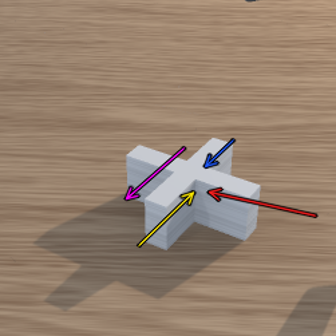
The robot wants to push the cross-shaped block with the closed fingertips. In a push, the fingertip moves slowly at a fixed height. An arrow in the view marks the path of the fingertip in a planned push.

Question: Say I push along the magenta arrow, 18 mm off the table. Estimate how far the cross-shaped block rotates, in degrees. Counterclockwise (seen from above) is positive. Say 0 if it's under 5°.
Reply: 48
